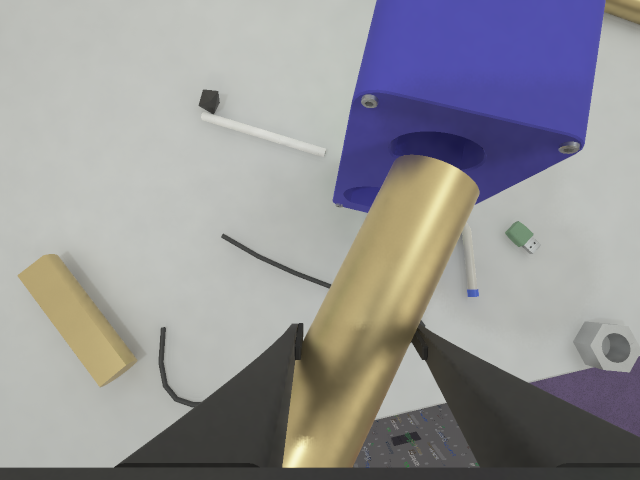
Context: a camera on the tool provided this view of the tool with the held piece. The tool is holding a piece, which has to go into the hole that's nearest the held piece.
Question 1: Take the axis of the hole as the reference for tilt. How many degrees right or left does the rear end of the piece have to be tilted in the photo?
13.2° right.
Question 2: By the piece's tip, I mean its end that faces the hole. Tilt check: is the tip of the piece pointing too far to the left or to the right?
right
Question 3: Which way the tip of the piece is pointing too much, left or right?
It points too much to the right.
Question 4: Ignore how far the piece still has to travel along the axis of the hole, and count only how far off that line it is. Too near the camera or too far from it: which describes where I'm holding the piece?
Too near the camera.
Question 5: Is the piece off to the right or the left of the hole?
It's off to the right.
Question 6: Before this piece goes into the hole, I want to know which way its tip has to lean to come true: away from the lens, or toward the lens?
Toward the lens
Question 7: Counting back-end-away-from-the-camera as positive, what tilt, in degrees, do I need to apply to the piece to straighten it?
3.8 degrees
